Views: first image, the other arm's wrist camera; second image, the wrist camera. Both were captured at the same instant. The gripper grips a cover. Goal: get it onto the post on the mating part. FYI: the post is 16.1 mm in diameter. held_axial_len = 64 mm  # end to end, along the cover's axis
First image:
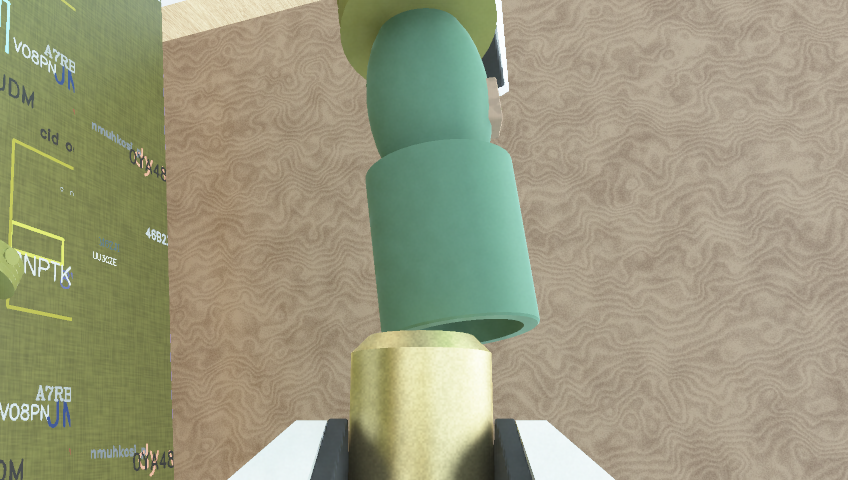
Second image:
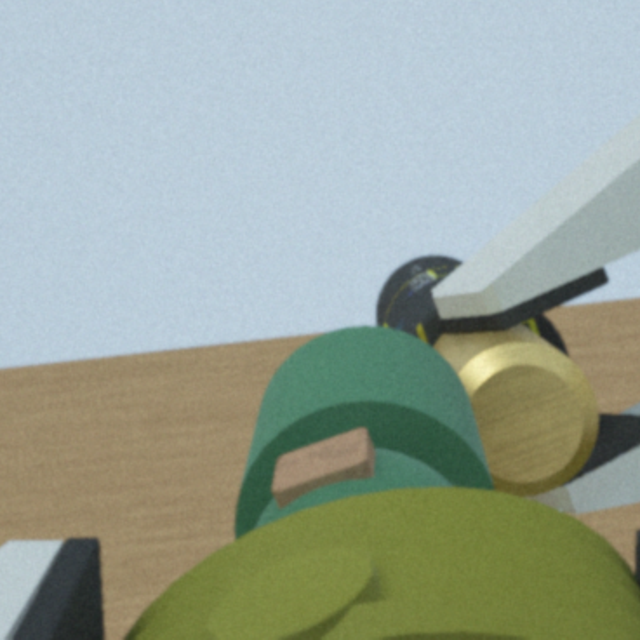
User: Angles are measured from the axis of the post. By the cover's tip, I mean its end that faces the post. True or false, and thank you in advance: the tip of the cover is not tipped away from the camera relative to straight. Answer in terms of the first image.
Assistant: True
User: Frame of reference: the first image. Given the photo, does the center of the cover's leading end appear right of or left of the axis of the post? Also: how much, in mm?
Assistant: right, 5 mm
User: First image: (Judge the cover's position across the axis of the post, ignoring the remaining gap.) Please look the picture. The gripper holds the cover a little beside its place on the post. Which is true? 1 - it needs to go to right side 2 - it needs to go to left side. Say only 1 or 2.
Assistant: 2
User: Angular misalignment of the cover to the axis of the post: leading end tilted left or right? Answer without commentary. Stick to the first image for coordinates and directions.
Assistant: right
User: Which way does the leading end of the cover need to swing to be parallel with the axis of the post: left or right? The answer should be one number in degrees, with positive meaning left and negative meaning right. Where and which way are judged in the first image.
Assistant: 7.1
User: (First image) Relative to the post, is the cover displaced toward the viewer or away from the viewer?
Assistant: Away from the viewer
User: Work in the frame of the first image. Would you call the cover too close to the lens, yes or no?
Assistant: No
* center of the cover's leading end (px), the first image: (461, 334)
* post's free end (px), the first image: (421, 336)
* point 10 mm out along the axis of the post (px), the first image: (421, 252)
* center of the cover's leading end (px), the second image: (365, 429)
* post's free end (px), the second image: (524, 423)
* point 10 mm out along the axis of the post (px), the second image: (540, 444)
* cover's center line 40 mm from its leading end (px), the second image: (368, 623)
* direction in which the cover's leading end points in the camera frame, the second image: [0.00, -0.17, 0.99]
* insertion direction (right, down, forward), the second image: [-0.02, -0.03, 1.00]
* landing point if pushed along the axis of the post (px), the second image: (365, 425)
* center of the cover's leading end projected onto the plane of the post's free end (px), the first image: (461, 350)
